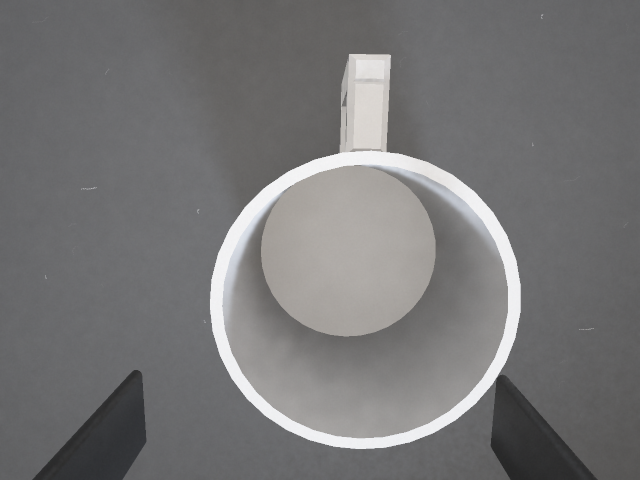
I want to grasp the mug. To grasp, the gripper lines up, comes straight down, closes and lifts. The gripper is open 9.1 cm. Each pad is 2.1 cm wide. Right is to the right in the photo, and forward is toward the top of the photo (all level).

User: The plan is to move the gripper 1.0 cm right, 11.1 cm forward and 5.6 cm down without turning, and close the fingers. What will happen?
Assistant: The fingers miss it, and close on air.

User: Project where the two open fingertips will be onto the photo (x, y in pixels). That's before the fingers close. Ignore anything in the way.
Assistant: (218, 24) and (479, 27)

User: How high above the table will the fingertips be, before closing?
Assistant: 3.8 cm
